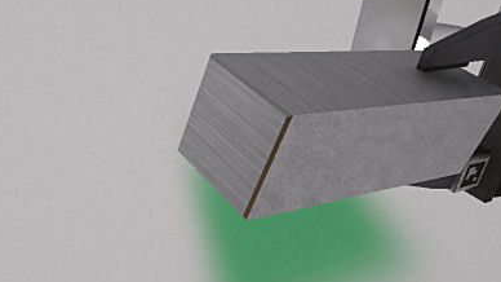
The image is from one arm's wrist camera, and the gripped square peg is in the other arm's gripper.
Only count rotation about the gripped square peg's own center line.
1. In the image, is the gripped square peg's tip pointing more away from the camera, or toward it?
Toward
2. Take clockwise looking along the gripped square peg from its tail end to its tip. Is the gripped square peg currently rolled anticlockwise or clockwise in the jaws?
Anticlockwise
